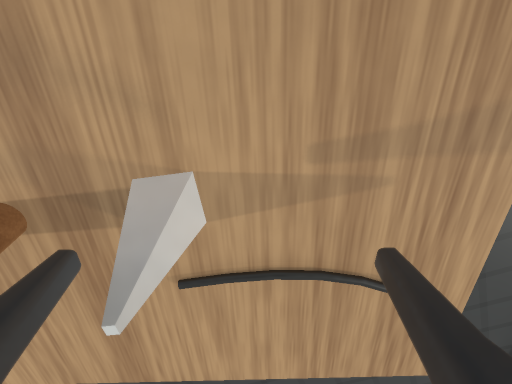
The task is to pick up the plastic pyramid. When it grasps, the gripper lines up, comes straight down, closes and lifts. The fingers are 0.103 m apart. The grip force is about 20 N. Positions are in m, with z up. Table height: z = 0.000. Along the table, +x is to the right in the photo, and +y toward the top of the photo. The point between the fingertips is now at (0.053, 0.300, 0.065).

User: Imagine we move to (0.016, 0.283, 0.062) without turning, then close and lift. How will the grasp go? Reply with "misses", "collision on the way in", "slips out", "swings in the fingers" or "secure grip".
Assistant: secure grip

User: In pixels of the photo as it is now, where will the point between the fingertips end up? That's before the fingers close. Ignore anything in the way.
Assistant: (132, 287)

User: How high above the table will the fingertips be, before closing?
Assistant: 0.062 m

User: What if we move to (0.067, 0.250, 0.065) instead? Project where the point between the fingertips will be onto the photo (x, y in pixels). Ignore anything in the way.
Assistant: (264, 346)

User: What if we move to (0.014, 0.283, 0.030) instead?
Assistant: (153, 236)

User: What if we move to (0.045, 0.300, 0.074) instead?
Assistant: (198, 278)

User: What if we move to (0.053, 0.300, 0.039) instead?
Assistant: (232, 216)

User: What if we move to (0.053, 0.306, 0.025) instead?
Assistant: (233, 188)

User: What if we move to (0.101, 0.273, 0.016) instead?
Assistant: (325, 233)

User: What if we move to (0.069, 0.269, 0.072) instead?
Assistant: (272, 333)

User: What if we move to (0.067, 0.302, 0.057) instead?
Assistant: (266, 239)
